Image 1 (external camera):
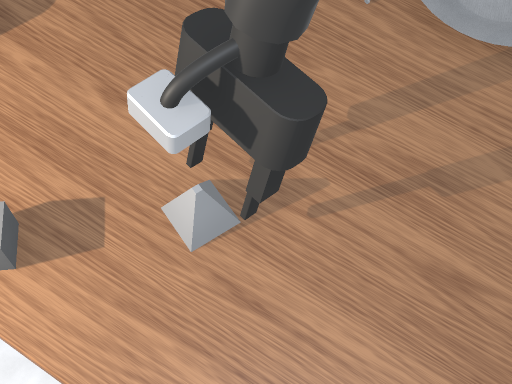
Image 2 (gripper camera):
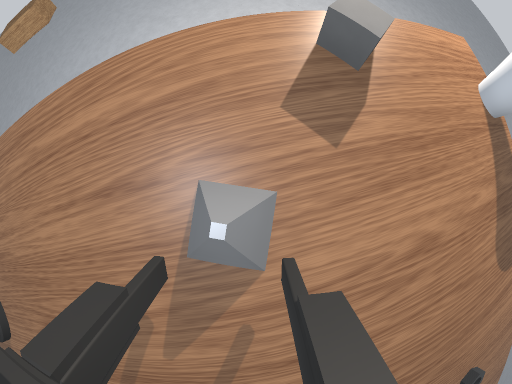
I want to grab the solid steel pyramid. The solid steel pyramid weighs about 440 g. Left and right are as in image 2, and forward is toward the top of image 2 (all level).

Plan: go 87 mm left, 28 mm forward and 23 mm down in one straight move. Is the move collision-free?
No.
